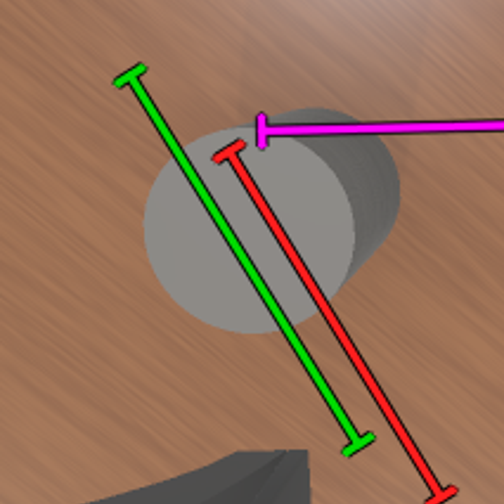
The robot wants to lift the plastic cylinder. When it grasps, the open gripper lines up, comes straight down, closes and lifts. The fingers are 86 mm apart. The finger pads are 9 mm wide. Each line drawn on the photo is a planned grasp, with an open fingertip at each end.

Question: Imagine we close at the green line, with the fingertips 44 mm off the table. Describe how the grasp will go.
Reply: It's held firmly, and lifts cleanly.
